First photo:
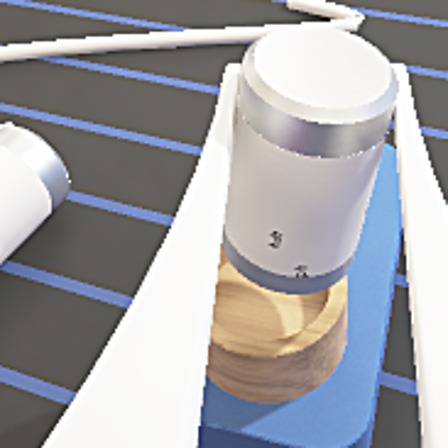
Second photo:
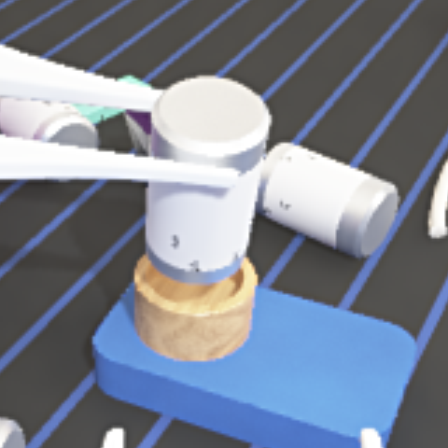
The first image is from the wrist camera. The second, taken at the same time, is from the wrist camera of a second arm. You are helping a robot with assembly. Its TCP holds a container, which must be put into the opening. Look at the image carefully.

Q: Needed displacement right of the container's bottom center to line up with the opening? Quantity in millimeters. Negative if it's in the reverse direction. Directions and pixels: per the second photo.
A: 0.5

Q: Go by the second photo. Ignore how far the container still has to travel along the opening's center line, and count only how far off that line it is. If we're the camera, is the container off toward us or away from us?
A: toward us

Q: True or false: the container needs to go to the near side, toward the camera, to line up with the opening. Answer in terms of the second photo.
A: False

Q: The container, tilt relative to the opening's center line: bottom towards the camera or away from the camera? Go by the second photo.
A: Away

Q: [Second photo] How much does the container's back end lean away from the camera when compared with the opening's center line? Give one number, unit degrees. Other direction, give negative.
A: -10
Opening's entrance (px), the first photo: (264, 280)
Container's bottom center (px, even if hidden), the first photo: (286, 244)
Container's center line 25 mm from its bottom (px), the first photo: (301, 167)
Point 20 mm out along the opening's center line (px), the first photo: (259, 227)
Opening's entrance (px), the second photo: (194, 274)
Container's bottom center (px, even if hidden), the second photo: (194, 251)
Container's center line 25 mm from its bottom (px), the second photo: (202, 190)
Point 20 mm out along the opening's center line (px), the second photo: (198, 223)
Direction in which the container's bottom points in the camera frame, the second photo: [-0.03, 0.57, 0.82]
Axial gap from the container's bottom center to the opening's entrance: 13.5 mm
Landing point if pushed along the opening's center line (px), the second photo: (192, 285)
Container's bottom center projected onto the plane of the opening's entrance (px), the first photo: (288, 280)

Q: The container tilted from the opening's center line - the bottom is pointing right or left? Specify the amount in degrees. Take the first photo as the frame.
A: 10° left

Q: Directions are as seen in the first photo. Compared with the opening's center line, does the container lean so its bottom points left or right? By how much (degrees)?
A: 10° left
